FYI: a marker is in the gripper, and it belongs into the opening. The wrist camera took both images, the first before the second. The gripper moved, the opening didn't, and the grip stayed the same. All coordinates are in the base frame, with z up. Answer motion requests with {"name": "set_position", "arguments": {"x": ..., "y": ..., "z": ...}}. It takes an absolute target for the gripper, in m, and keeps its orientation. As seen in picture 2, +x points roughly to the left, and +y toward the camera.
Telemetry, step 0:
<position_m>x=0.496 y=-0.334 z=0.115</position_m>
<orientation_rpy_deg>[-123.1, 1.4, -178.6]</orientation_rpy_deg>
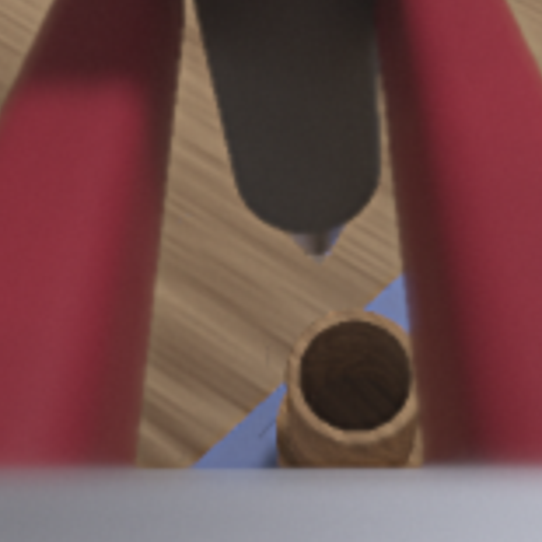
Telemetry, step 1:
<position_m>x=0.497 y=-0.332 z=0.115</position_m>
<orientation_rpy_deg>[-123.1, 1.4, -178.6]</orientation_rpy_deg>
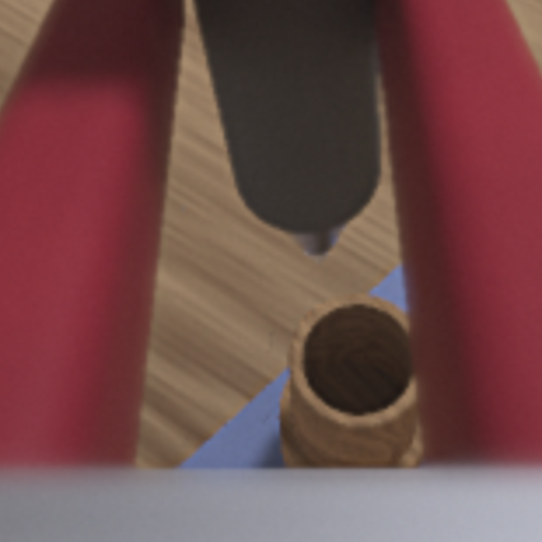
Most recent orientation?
[-123.1, 1.4, -178.6]
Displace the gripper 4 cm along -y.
{"name": "set_position", "arguments": {"x": 0.497, "y": -0.372, "z": 0.115}}
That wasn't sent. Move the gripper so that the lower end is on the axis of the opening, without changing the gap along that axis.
{"name": "set_position", "arguments": {"x": 0.492, "y": -0.332, "z": 0.115}}
